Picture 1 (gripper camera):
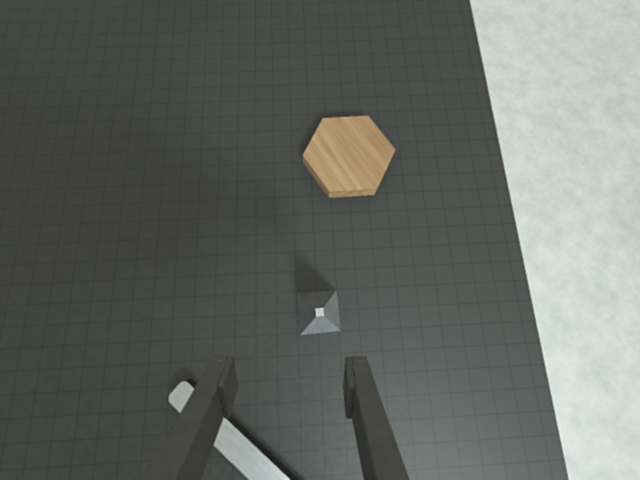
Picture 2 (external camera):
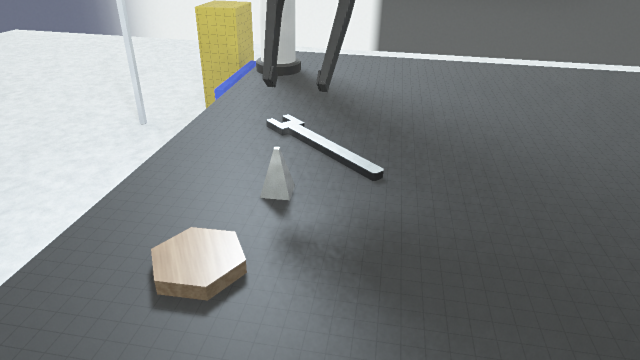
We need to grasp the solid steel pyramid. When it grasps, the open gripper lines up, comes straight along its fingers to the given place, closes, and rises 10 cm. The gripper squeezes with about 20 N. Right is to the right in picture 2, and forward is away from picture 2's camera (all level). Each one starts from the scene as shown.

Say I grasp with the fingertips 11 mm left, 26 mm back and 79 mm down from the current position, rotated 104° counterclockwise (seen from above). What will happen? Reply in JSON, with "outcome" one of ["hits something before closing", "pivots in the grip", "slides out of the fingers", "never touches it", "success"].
{"outcome": "success"}

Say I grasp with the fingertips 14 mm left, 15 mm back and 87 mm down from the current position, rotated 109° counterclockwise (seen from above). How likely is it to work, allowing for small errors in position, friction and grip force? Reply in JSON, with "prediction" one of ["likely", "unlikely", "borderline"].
{"prediction": "likely"}

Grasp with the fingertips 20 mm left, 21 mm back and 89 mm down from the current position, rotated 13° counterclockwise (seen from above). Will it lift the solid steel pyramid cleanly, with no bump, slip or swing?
Yes

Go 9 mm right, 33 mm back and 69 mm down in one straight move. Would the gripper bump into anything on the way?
Yes

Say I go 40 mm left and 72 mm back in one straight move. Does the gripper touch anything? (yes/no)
no

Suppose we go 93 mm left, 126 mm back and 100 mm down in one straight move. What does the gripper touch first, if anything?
The hexagonal block
